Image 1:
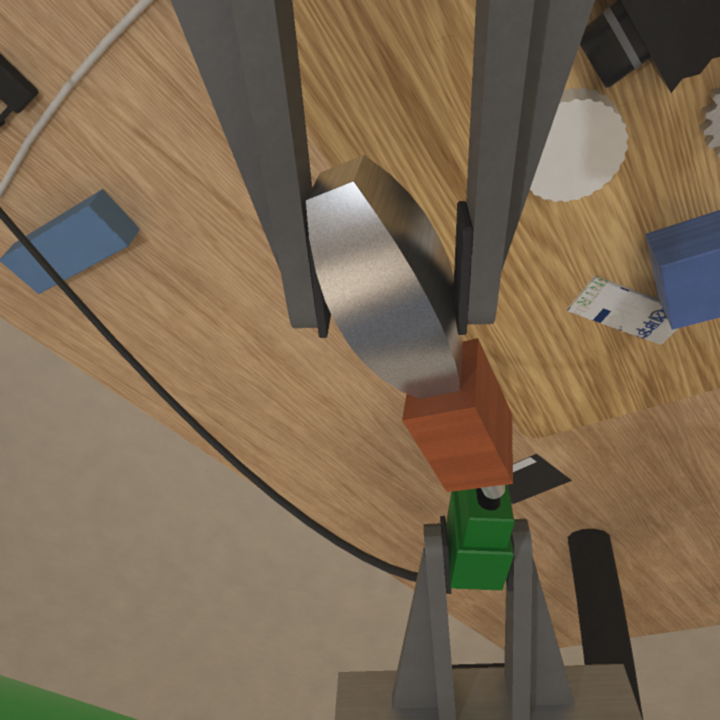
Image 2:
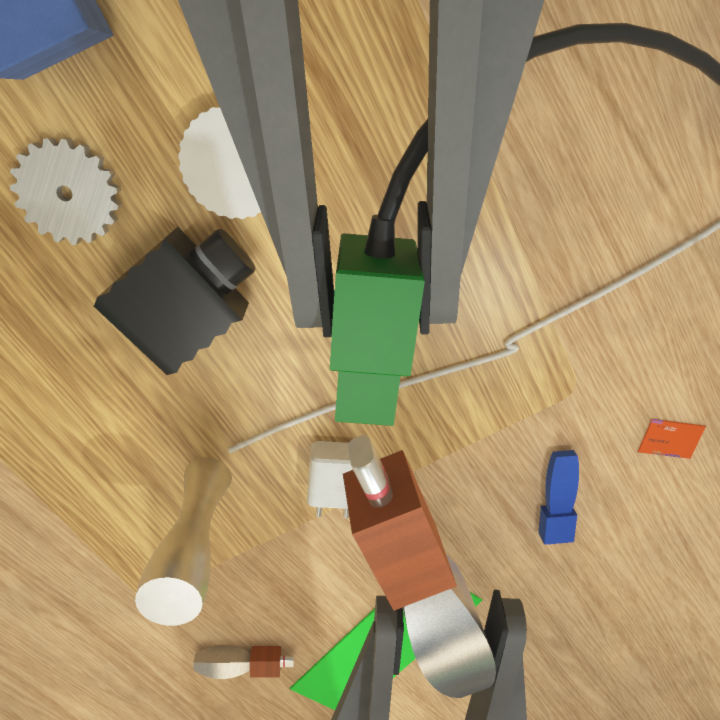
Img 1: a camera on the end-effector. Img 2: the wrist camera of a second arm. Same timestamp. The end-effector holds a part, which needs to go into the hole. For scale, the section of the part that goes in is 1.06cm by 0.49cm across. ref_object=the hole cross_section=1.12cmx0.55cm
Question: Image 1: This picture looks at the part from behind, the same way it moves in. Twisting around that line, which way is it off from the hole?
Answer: Clockwise.

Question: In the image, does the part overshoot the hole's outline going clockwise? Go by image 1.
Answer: Yes.

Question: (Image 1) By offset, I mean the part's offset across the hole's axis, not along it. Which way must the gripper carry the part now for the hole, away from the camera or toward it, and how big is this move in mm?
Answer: Away from the camera, 4 mm.

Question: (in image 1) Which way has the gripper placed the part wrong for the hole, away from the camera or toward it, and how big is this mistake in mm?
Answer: Toward the camera, 4 mm.

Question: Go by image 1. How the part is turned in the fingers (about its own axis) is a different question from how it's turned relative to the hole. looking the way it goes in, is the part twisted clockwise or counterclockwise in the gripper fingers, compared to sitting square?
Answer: clockwise

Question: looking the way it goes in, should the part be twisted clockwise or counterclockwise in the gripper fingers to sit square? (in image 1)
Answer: counterclockwise

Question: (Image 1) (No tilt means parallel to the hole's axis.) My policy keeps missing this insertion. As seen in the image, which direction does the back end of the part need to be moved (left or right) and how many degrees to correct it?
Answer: Right, 25 degrees

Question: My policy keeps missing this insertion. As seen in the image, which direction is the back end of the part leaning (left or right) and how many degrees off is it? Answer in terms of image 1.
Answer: Left, 25 degrees
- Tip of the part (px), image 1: [495, 479]
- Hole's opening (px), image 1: [487, 491]
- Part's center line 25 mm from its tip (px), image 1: [457, 408]
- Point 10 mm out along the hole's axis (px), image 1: [493, 464]
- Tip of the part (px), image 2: [360, 450]
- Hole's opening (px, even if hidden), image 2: [364, 400]
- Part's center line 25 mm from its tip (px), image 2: [402, 537]
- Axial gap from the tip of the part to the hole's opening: 9 mm
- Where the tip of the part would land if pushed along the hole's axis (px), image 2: [364, 411]
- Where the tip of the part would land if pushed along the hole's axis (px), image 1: [489, 504]
